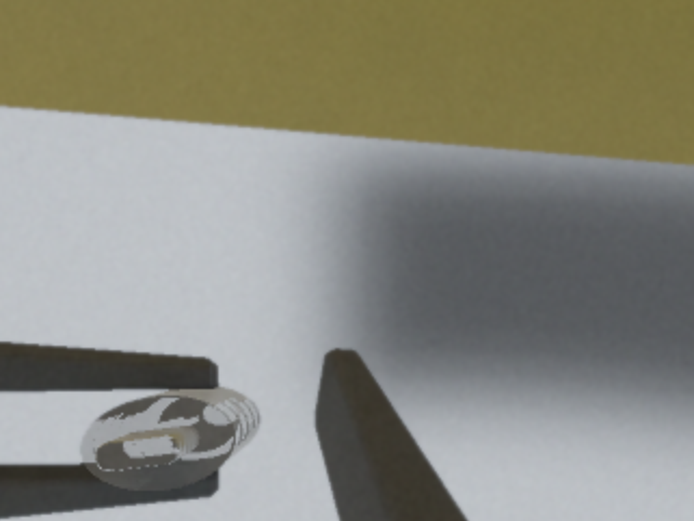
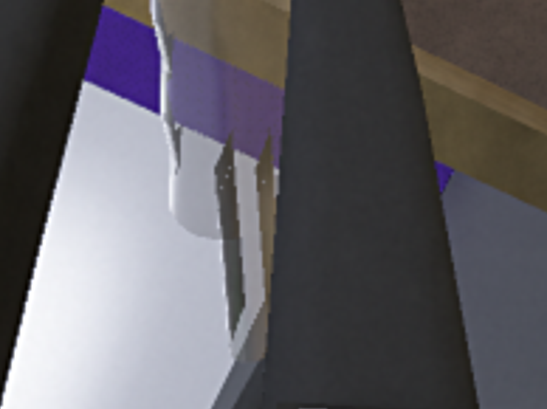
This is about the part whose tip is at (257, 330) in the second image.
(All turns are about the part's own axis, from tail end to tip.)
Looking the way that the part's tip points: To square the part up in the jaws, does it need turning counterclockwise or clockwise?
counterclockwise
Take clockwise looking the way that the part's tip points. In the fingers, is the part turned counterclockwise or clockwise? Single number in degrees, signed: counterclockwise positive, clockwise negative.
-8
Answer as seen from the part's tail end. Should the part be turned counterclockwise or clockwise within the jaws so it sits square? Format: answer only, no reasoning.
counterclockwise
